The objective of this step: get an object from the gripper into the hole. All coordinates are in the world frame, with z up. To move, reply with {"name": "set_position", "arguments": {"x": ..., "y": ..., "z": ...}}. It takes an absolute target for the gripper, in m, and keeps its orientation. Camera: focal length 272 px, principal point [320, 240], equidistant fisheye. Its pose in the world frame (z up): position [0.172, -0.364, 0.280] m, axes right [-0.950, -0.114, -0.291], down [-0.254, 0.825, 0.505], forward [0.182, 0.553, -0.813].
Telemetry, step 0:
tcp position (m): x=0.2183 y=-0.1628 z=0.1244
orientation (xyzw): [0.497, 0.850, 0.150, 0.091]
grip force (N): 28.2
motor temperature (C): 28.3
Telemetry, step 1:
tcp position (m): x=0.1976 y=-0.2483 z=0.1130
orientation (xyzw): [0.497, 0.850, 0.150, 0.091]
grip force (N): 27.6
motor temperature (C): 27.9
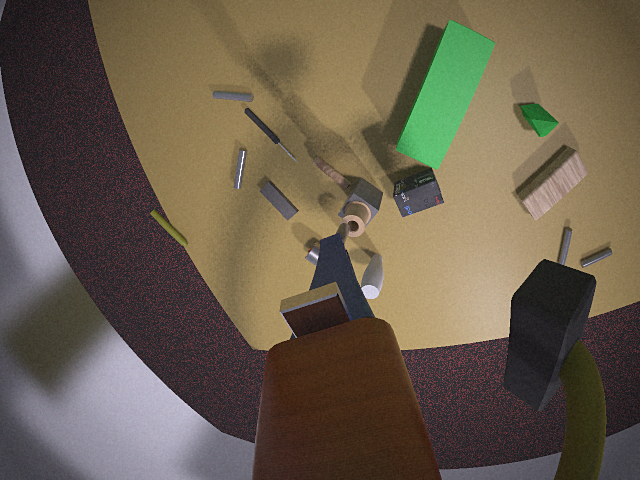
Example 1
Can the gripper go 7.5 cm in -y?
{"name": "set_position", "arguments": {"x": 0.1976, "y": -0.3233, "z": 0.1130}}
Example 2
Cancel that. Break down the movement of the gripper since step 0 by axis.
x=-0.0207 y=-0.0855 z=-0.0114
